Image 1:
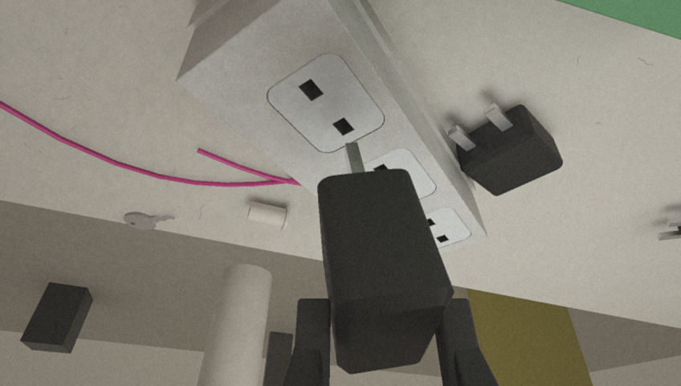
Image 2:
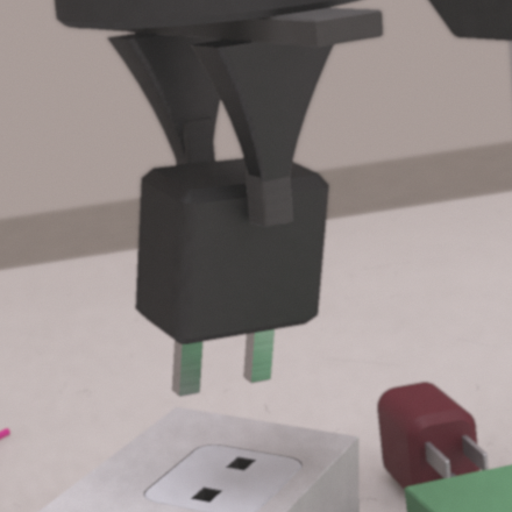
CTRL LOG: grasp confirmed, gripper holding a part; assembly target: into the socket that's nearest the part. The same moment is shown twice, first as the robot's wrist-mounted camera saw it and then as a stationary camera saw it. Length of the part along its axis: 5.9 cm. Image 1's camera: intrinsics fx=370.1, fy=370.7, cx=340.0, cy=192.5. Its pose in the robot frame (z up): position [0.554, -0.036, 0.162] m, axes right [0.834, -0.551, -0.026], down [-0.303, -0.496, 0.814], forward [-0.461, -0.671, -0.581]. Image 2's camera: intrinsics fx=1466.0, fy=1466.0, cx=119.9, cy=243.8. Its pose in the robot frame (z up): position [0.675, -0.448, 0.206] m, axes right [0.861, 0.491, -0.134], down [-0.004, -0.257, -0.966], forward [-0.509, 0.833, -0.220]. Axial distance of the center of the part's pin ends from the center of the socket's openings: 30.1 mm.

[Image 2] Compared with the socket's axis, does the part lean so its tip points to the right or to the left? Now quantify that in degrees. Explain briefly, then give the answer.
Tip at x=221, y=386
50 mm back along its center line: x=233, y=206
If it were straight, that would be at x=215, y=203
The difference has a component of 17.5 px to the right
At about 3.93 px/mm, that's 17.5 / 3.93 = 4.5 mm
Its tail end leans asin(4.5 / 50) = 5° that way, so its tip points to the left
Answer: left, 5 degrees
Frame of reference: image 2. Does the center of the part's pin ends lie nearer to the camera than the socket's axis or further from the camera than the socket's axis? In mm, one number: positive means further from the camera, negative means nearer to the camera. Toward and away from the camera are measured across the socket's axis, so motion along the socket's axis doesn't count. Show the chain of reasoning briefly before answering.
Image 2: tip at x=221, y=386, socket at x=224, y=478
Image 1: tip at x=350, y=172, socket at x=328, y=109
Let g be the gap along the axis, d the offset away from image 2's camera, and s the offset to the right in image 2
s ≈ 0.2 mm
In image 2 it looks 24.2 mm out along the axis: 0.91 g + 0.42 d = 24.2
In image 1 it looks 6.5 mm across the axis (right is positive): -0.85 d + 0.52 s = 6.5
Solving: g = 30.1 mm, d = -7.5 mm
Answer: -7.5
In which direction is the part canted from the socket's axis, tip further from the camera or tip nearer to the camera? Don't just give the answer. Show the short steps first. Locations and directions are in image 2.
Tip at x=221, y=386
50 mm back along its center line: x=233, y=206
If it were straight, that would be at x=215, y=203
The difference has a component of 2.6 px nearer to the camera
At about 0.96 px/mm, that's 2.6 / 0.96 = 2.7 mm
Its tail end leans asin(2.7 / 50) = 3° that way, so its tip points further from the camera
Answer: further
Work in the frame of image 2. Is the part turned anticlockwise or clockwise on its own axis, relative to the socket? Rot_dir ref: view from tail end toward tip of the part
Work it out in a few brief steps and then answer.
Across its tip, its midline runs from x=175, y=395 to x=266, y=378
Matched to the socket, that would run from x=198, y=405 to x=244, y=368
So it's rolled about 33° clockwise
Answer: clockwise
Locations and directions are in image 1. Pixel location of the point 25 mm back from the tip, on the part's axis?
x=363, y=230
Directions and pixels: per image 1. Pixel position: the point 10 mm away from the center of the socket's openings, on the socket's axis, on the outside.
x=329, y=126
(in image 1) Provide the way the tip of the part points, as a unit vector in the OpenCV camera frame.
[-0.15, -0.74, 0.66]
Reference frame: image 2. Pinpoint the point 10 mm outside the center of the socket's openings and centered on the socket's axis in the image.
x=223, y=445
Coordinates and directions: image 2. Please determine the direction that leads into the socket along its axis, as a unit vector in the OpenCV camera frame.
[0.05, 0.96, 0.27]
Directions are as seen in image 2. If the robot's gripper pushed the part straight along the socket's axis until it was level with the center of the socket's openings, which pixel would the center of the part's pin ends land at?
x=225, y=490
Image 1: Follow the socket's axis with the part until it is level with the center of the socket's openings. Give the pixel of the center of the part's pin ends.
x=344, y=116
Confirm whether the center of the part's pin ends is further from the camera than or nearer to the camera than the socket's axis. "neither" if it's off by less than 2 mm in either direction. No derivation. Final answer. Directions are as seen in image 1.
further
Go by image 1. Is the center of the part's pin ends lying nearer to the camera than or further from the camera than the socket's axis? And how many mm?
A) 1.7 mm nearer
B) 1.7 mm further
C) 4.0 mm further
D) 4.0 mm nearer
C
